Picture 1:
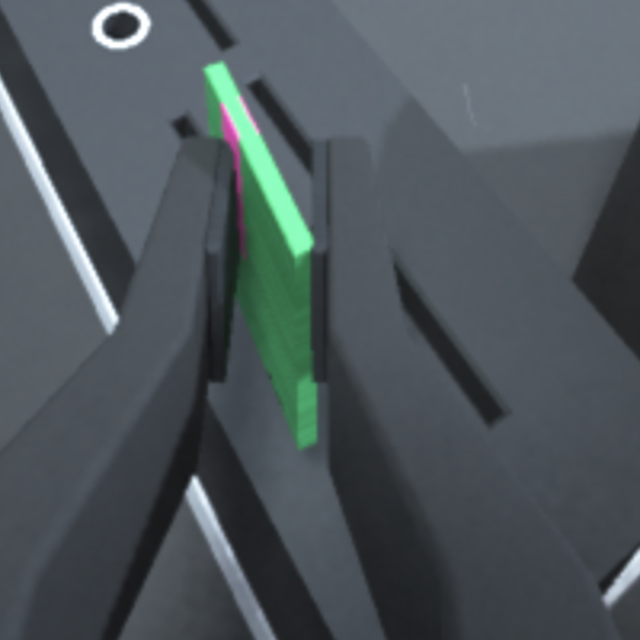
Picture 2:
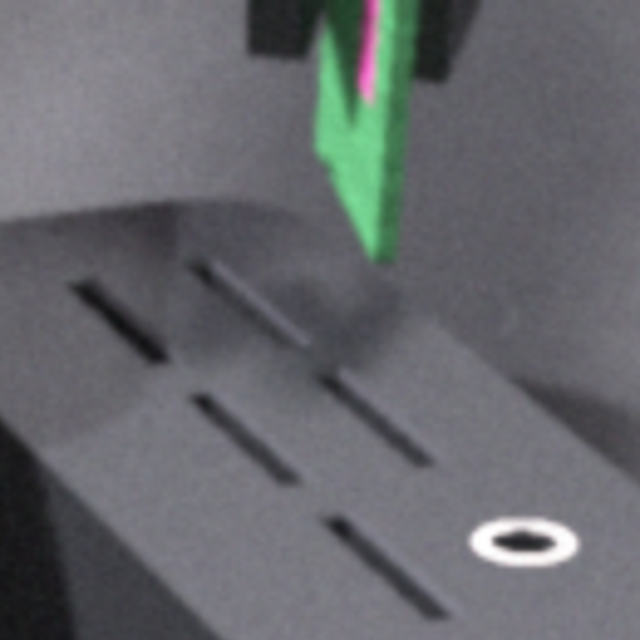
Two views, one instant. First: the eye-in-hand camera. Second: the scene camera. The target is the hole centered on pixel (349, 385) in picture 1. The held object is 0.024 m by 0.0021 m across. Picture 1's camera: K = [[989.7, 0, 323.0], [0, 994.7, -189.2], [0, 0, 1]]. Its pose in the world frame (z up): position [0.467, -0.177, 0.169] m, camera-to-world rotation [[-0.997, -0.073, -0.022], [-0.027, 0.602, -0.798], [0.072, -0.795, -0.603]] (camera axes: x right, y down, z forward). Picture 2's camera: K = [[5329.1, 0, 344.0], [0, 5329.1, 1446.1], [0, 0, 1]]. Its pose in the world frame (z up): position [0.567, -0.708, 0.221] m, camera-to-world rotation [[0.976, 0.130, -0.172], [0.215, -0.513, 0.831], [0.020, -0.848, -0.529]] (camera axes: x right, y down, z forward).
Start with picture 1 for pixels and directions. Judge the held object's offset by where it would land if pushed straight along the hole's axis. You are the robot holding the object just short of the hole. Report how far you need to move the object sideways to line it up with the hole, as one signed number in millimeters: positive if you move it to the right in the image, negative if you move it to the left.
+10.3 mm
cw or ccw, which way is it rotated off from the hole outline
cw
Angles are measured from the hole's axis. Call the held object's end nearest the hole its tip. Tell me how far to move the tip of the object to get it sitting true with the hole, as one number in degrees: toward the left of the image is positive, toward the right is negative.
4.8°
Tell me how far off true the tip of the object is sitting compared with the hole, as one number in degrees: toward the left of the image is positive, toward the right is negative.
-4.8°
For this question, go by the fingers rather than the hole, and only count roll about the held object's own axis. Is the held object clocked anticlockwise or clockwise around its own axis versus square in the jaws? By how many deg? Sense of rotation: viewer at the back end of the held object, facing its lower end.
24.6° anticlockwise
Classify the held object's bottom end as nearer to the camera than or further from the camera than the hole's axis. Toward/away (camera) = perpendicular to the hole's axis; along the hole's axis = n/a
Nearer
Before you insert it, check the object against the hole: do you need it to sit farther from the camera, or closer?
Farther
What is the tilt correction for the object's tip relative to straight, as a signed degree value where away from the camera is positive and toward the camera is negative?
+5.6°
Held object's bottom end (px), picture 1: [264, 343]
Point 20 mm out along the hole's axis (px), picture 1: [365, 301]
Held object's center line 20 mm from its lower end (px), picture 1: [258, 228]
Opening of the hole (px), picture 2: [245, 301]
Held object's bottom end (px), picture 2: [355, 205]
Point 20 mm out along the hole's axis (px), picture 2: [247, 96]
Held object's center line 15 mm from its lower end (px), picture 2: [366, 56]
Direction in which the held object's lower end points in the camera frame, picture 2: [-0.07, 0.78, 0.63]
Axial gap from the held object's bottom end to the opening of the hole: 10.3 mm
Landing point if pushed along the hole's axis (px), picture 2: [352, 310]
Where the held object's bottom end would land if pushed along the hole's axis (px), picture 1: [261, 384]
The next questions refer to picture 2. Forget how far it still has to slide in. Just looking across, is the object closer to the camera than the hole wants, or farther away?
closer
